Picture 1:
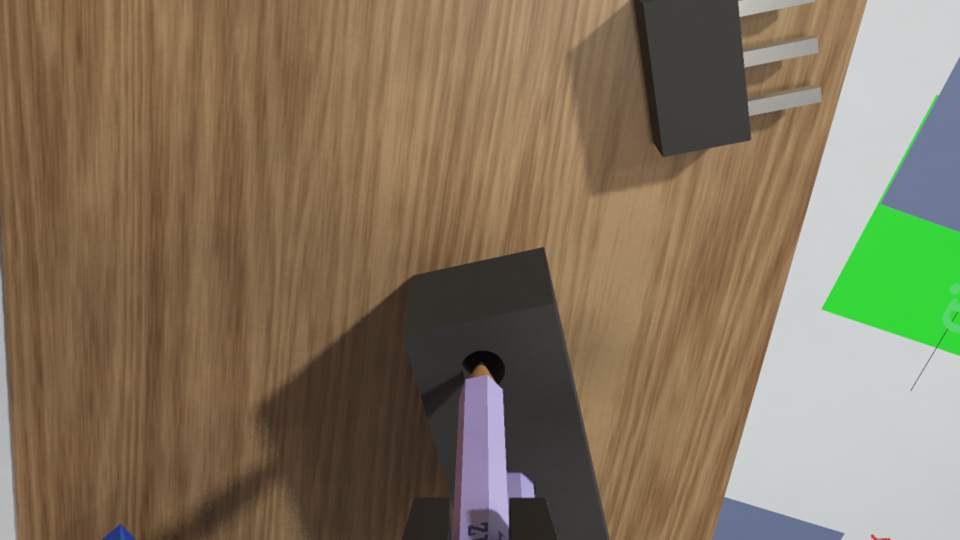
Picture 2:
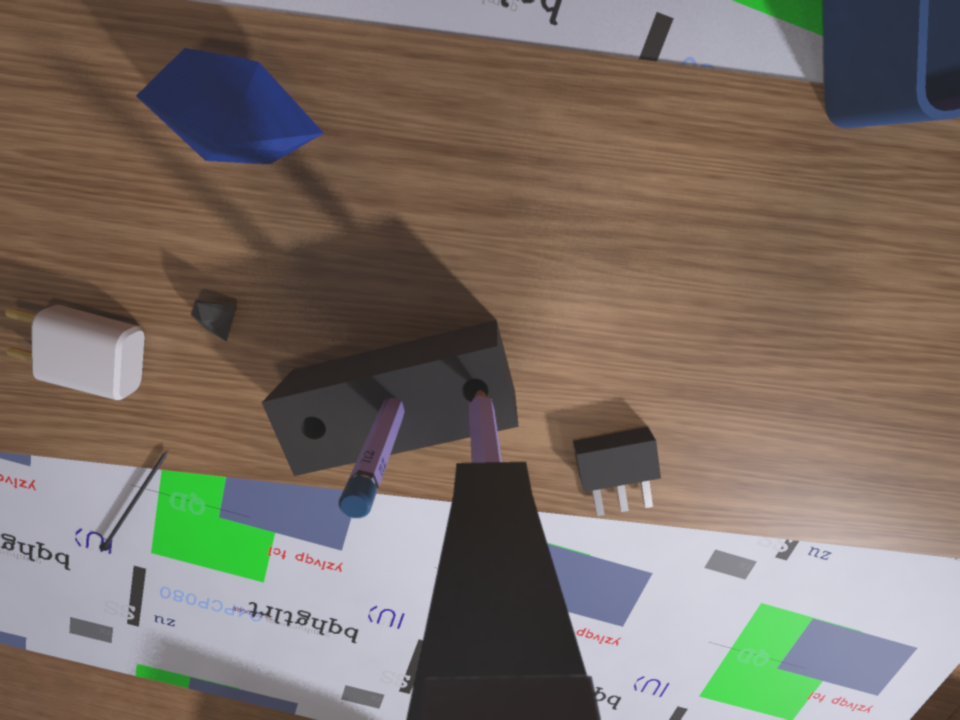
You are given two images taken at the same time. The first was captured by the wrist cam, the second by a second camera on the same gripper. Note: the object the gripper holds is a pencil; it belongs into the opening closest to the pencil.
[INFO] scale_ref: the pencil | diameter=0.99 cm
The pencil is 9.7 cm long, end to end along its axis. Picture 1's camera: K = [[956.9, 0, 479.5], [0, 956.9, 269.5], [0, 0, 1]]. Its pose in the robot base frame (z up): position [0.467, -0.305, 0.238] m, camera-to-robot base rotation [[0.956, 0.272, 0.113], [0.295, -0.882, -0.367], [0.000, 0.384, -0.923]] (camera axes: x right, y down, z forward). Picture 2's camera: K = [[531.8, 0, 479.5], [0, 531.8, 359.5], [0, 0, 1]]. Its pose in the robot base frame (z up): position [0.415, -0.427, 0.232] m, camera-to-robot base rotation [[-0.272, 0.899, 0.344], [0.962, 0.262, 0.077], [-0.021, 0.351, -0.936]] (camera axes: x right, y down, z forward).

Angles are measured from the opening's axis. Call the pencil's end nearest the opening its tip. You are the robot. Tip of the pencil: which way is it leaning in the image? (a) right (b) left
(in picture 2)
b

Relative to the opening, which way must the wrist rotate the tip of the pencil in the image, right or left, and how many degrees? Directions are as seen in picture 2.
Right, 3 degrees

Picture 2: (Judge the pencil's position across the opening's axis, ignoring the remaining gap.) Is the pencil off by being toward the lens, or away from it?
Toward the lens, 0.6 mm.

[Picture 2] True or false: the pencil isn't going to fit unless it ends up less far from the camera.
False
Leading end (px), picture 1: (480, 363)
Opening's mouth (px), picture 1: (482, 370)
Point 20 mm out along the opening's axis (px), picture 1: (483, 414)
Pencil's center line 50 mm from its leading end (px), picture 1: (480, 475)
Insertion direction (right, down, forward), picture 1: [0.00, -0.38, 0.92]
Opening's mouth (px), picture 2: (475, 390)
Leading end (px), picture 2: (479, 389)
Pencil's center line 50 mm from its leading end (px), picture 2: (486, 453)
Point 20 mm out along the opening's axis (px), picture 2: (473, 412)
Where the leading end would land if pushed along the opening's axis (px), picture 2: (479, 389)
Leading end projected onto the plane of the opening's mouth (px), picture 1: (480, 363)

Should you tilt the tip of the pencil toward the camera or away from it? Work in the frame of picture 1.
toward

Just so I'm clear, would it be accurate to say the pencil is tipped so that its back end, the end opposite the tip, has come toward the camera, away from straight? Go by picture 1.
Yes
